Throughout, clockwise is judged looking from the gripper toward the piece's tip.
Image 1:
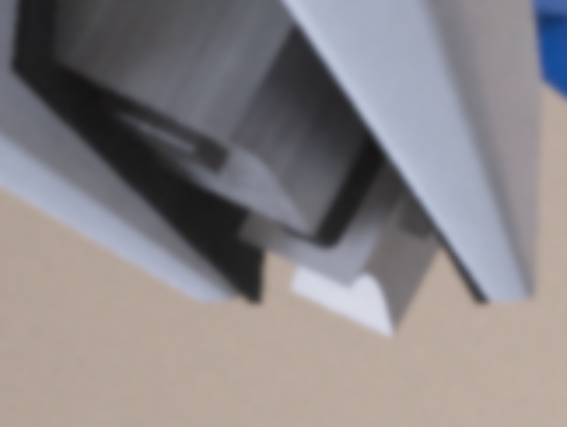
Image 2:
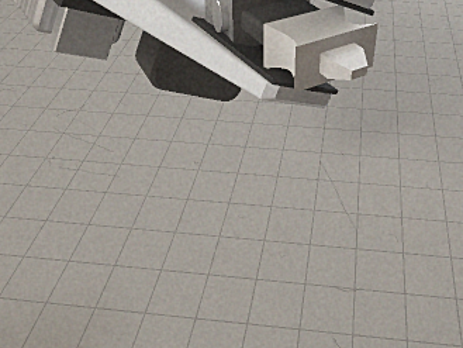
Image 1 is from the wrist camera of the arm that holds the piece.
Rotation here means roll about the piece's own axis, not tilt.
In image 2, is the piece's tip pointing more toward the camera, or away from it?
Toward
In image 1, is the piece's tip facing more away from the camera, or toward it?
Away
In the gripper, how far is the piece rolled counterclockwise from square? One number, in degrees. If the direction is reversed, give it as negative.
-26
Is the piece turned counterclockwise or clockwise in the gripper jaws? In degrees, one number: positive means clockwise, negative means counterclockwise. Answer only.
26
